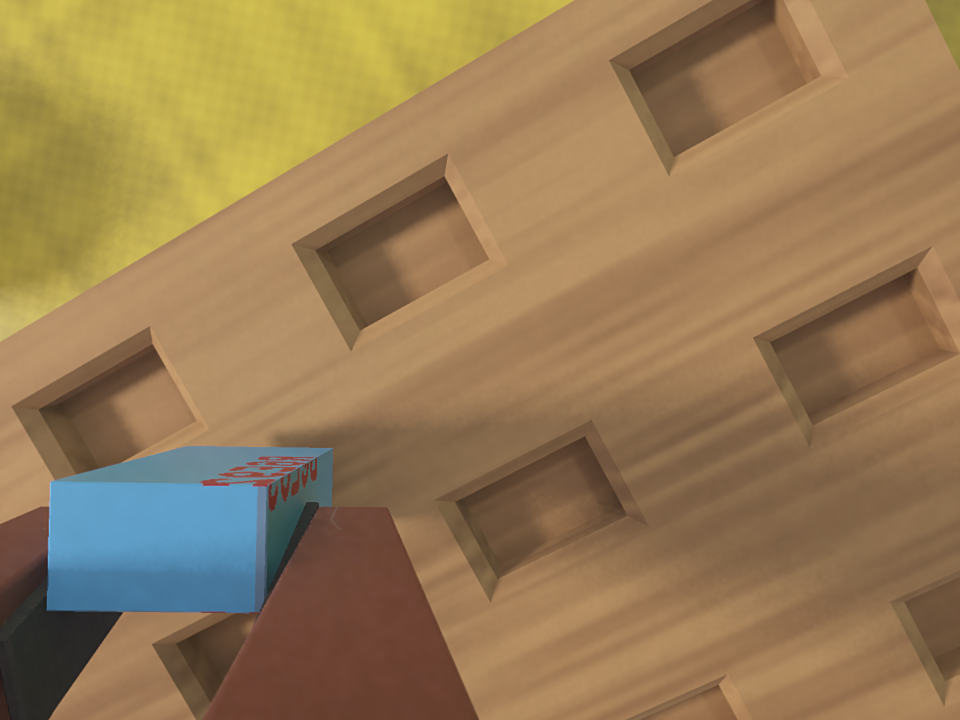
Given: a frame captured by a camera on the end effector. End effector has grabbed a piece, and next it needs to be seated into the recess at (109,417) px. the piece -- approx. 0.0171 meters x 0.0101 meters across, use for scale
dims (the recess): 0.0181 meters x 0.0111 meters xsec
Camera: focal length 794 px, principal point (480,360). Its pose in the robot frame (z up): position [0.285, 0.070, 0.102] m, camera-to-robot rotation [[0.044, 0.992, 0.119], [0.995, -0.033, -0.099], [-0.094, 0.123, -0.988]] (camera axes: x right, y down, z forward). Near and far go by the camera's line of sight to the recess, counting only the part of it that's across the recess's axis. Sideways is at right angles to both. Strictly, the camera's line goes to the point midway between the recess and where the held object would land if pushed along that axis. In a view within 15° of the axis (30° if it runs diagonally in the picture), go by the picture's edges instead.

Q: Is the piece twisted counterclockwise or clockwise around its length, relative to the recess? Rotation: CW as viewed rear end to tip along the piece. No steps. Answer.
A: Clockwise

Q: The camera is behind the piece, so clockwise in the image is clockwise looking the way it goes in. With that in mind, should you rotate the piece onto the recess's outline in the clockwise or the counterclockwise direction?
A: Rotate it in the counterclockwise direction.

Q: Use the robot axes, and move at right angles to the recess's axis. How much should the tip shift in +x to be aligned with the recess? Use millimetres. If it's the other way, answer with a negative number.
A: -8

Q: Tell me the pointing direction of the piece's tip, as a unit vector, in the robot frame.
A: [0.14, -0.12, -0.98]

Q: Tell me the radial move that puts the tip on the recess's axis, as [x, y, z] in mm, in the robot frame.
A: [-8.2, -20.8, 0.0]

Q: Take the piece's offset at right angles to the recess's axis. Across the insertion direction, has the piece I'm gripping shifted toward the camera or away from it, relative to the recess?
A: It has shifted toward the camera.

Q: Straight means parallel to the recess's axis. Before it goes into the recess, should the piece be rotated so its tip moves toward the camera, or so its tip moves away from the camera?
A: It should be rotated so its tip moves toward the camera.

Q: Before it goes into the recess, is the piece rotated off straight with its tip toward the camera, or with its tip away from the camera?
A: It's rotated with its tip away from the camera.

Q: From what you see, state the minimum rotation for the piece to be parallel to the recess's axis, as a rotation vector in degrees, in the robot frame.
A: [7, 8, 0]

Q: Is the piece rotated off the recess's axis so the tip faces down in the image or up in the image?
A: Down

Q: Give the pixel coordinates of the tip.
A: (259,489)

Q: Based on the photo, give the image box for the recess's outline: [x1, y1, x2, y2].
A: [29, 345, 190, 488]

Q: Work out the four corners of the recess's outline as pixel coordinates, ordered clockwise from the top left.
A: (29,412), (145,345), (190,423), (74,488)

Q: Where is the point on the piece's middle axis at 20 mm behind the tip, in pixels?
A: (204,521)

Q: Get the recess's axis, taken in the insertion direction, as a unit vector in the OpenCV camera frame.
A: [0.09, -0.12, 0.99]

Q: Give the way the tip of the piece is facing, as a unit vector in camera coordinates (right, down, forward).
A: [-0.02, 0.02, 1.00]

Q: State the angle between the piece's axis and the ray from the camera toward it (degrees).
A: 16

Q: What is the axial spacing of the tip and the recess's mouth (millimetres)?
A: 5

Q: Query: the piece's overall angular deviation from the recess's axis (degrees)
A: 10
